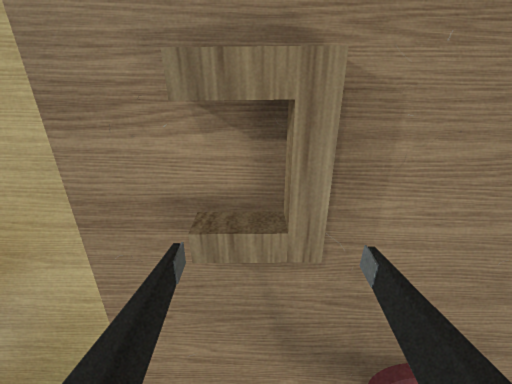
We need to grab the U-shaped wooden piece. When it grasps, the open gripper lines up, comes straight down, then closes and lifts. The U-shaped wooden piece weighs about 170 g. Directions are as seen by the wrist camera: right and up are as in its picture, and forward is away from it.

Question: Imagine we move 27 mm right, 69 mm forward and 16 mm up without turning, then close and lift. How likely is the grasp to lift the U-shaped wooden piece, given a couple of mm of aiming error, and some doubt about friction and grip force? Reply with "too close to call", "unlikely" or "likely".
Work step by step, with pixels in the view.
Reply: Open fingertips: (245, 209) and (359, 211)
Their height above the table: 27 mm
Way in: clear.
The fingers overlap it by 7 mm from their tips.
Width at the pads: 27 mm
Once gripped, the pads press on it head-on.
Weight: about 170 g
Center of mass: (272, 166), 42 mm horizontally from the middle of where it's gripped
The pads can hold that.
Answer: likely

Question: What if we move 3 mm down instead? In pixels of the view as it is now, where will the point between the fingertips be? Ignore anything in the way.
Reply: (273, 259)

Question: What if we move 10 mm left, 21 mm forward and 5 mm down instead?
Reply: (252, 253)
